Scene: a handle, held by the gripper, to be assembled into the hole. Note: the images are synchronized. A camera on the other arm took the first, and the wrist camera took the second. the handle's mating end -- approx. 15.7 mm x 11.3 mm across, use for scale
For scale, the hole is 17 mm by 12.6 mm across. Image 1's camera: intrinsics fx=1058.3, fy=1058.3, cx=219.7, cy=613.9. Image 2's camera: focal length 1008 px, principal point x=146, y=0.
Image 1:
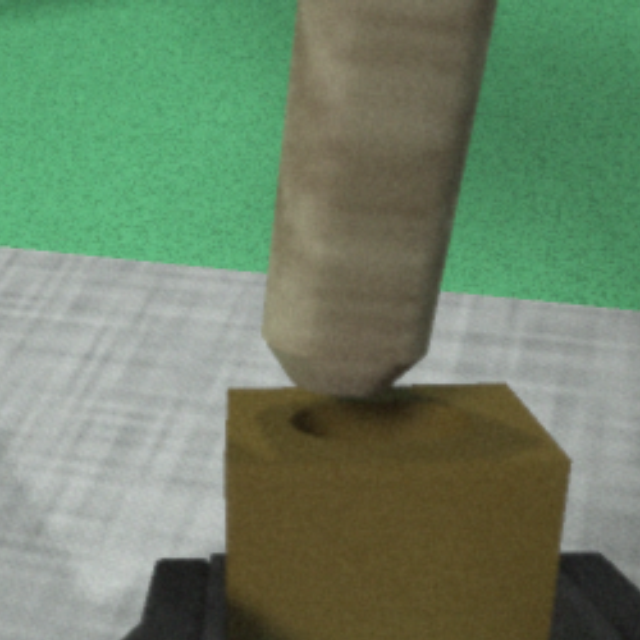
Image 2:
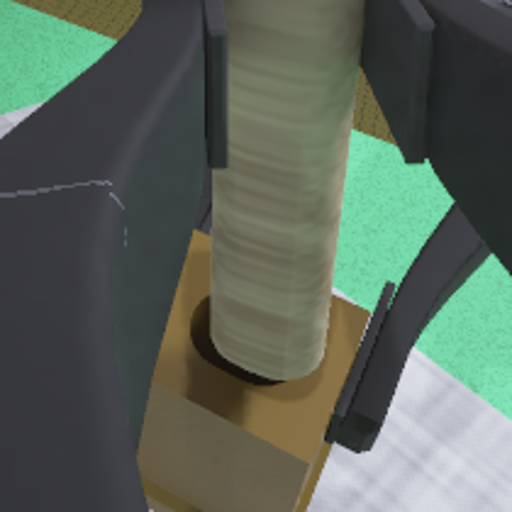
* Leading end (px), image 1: x=337, y=381
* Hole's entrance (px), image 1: x=379, y=420
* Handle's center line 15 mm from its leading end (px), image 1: x=363, y=217
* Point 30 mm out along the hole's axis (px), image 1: x=396, y=60
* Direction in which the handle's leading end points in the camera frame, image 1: [-0.09, 0.84, 0.54]
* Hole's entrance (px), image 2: x=247, y=336
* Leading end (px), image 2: x=266, y=354
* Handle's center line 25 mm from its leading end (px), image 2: x=273, y=234
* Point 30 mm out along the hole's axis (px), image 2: x=269, y=219
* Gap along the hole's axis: 3.0 mm
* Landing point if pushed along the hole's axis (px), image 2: x=263, y=364
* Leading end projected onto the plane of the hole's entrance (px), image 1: x=337, y=412
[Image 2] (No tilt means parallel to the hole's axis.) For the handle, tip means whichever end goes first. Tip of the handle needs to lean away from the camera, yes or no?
Yes
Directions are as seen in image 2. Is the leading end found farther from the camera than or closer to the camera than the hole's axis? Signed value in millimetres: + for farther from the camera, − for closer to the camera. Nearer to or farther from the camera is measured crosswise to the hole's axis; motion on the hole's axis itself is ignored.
-3.5
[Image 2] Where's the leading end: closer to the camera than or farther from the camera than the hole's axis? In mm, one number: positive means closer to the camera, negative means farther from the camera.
+3.5
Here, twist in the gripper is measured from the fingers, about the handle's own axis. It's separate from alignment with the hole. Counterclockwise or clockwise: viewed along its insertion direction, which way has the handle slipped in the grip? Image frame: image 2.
It has slipped clockwise in the grip.
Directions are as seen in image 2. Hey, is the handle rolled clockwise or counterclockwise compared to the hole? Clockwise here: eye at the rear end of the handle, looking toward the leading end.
Counterclockwise
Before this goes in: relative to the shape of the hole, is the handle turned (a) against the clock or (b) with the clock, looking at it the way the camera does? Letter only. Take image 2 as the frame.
a
